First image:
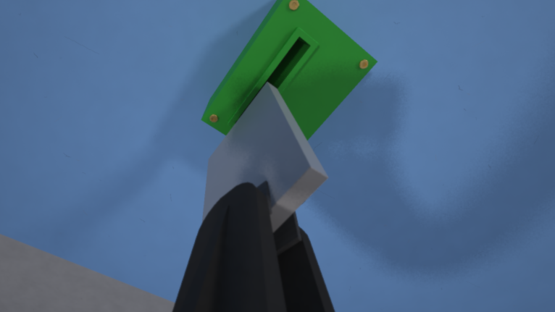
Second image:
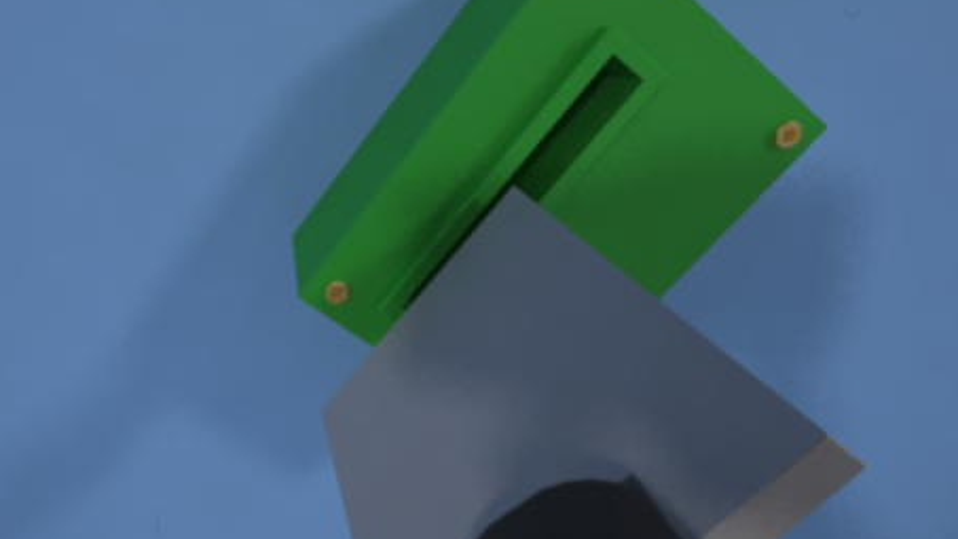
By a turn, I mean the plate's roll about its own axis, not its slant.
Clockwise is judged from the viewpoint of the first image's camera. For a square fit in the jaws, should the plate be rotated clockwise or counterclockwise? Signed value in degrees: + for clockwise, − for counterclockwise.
+11

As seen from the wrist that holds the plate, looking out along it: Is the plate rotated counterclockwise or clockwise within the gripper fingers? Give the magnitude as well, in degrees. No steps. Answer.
counterclockwise, 11°
